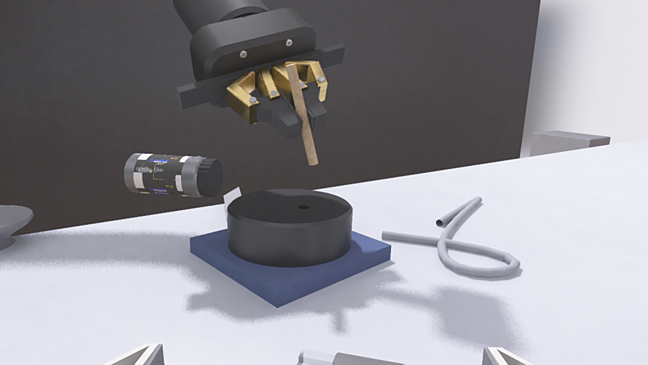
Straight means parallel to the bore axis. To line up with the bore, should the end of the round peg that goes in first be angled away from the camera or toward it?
toward

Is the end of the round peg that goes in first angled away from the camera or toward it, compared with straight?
away

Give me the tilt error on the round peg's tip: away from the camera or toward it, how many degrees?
Away from the camera, 8°

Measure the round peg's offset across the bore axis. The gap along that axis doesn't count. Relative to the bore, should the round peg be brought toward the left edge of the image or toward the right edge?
It should be brought toward the left edge.

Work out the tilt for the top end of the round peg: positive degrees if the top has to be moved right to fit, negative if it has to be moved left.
+14°

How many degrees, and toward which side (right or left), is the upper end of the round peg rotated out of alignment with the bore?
14° to the left

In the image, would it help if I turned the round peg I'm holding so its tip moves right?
No
